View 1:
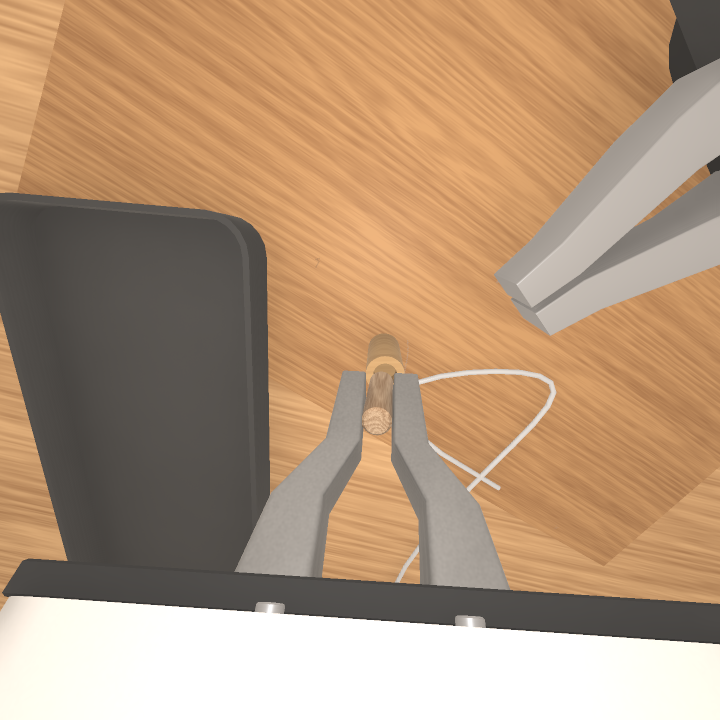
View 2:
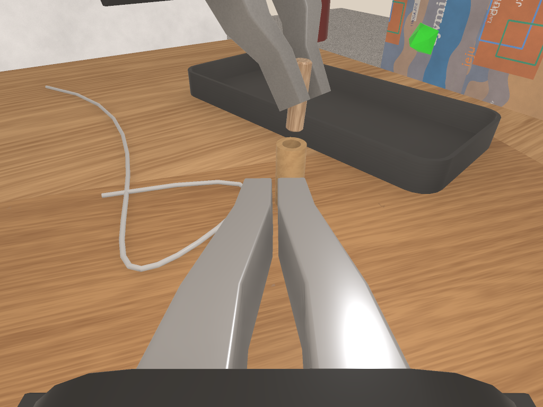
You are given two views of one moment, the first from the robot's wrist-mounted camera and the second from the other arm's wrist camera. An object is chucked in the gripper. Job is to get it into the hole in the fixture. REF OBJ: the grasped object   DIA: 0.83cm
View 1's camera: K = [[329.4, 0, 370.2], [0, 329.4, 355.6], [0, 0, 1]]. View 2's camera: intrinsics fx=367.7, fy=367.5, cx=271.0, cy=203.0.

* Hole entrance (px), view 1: (385, 374)
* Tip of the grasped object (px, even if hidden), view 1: (381, 381)
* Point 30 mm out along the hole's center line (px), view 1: (386, 411)
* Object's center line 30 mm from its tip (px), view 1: (376, 419)
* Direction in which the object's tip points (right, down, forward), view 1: [0.07, -0.27, 0.96]
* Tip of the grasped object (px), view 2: (294, 128)
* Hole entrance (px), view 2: (291, 143)
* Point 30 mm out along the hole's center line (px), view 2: (294, 82)
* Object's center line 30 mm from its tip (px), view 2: (302, 64)
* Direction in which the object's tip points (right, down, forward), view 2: [-0.08, 0.81, 0.58]
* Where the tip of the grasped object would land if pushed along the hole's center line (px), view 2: (293, 142)
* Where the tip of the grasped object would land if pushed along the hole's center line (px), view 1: (381, 374)

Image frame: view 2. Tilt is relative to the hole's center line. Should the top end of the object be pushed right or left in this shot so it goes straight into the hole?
Left.

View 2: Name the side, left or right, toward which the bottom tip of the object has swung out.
left

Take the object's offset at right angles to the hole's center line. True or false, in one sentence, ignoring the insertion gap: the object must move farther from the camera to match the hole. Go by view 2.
False, it must not move farther from the camera.

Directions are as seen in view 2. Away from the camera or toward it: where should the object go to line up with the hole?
Toward it

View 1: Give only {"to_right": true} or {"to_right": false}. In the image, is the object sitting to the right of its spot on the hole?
{"to_right": false}

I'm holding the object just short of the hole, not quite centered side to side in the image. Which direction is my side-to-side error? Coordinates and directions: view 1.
Leftward.
